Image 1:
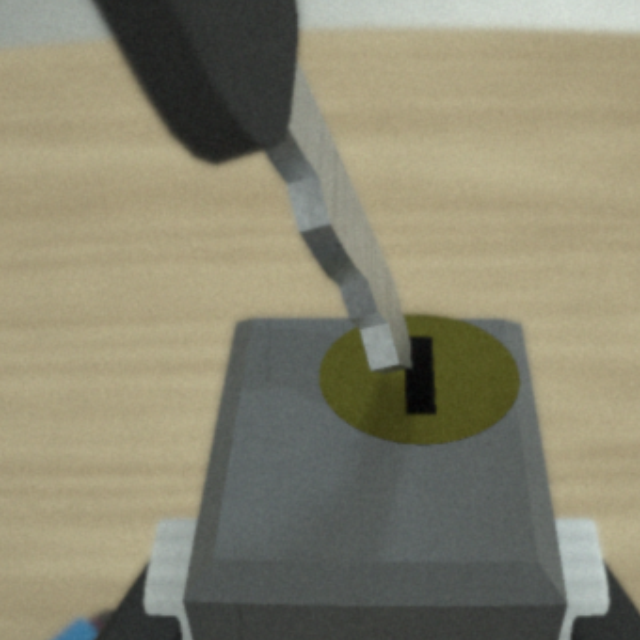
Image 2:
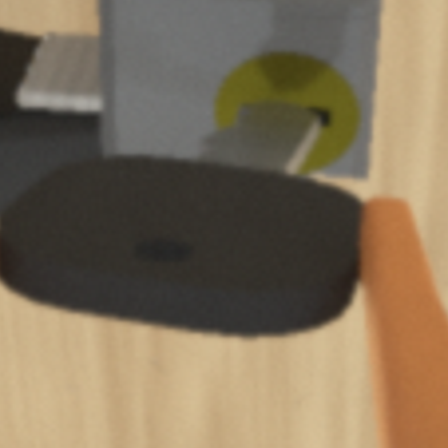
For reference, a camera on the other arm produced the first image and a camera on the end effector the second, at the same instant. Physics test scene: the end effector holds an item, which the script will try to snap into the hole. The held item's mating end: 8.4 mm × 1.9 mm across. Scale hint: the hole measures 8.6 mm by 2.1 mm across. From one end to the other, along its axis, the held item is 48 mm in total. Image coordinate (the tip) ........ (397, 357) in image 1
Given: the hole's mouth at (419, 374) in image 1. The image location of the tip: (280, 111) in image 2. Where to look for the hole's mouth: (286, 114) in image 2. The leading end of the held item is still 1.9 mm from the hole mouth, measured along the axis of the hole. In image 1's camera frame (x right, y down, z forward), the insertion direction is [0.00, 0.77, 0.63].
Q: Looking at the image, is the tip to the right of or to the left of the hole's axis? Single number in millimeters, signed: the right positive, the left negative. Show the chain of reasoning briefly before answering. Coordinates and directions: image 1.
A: Tip at (397, 357), hole at (419, 374)
Gap along the axis ≈ 1.9 mm
Pushed straight in, it lands at (396, 378)
Its miss has a component of 22.5 px to the left
Scale that way ≈ 14.08 px/mm
Offset = 22.5 / 14.08 = 1.6 mm
Final answer: -1.6

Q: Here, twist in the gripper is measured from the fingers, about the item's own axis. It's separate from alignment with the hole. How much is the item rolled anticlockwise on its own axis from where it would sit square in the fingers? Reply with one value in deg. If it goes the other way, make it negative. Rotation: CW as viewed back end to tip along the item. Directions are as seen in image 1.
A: -4

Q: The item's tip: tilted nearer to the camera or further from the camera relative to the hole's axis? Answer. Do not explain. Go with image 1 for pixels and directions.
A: further

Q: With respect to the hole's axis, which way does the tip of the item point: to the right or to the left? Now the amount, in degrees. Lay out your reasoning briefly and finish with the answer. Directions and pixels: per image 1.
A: Tip at (397, 357)
20 mm back along its center line: (290, 128)
If it were straight, that would be at (401, 90)
The difference has a component of 107.8 px to the left
At about 17.49 px/mm, that's 107.8 / 17.49 = 6.2 mm
Its back end leans asin(6.2 / 20) = 18° that way, so its tip points to the right
Final answer: right, 18 degrees

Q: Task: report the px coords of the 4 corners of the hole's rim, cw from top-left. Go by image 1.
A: (403, 336), (432, 337), (436, 415), (405, 415)

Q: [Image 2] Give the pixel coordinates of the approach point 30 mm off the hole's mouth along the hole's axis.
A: (263, 328)

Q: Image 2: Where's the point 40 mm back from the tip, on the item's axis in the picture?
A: (171, 257)

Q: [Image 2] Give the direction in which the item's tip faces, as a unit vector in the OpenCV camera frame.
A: [0.22, -0.12, 0.97]

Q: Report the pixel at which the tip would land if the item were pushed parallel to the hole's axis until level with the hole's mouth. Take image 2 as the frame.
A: (282, 100)
